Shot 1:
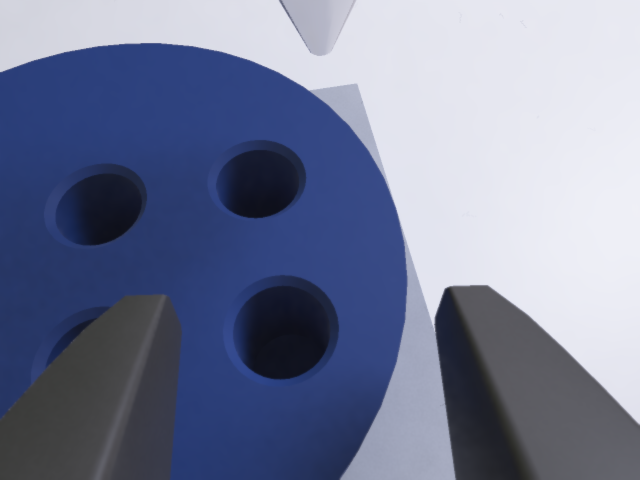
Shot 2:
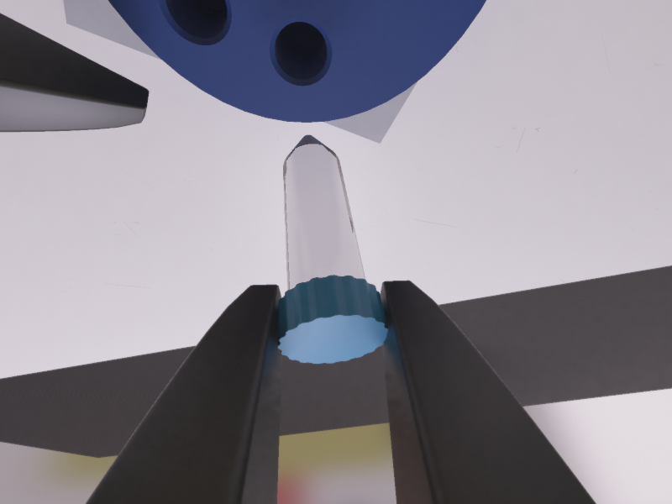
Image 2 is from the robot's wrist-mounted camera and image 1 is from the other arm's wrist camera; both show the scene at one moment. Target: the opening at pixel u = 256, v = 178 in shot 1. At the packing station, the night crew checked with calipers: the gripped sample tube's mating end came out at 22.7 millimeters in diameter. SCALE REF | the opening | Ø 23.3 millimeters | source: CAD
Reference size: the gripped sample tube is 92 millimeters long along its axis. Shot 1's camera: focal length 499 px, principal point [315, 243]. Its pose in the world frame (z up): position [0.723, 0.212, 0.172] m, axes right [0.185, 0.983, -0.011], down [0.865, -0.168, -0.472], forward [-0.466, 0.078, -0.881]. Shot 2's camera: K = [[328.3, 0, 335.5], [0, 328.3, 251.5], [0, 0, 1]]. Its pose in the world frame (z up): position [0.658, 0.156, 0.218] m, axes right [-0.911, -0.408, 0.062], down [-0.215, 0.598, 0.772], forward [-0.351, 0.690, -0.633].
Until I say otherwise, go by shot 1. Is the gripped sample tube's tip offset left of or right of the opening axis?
Right

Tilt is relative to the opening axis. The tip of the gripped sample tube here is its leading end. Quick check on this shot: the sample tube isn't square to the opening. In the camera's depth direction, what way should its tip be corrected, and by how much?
Away from the camera, 3.2°

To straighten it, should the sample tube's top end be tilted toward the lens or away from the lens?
Toward the lens, 3.2 degrees.

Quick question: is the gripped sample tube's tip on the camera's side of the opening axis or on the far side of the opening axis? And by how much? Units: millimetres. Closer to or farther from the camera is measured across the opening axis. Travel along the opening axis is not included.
Far side, 12.3 mm

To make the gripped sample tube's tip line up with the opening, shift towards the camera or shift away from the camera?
Towards

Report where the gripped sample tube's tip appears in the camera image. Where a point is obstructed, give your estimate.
[320, 47]

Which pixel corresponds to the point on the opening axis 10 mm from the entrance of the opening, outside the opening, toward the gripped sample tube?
[252, 155]

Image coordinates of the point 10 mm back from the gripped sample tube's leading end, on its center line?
[319, 8]

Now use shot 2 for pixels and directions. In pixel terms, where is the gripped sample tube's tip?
[308, 140]

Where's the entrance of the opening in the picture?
[301, 54]

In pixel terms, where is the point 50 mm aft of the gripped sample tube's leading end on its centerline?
[319, 223]

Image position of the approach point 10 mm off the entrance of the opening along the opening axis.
[301, 63]

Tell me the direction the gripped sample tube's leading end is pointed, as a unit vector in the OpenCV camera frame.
[-0.12, -0.77, 0.63]

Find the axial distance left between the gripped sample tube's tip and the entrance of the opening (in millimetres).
32.0 mm

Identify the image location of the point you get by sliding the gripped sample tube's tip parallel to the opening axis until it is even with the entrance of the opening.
[307, 104]

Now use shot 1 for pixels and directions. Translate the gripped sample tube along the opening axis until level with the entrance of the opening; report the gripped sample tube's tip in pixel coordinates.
[320, 138]
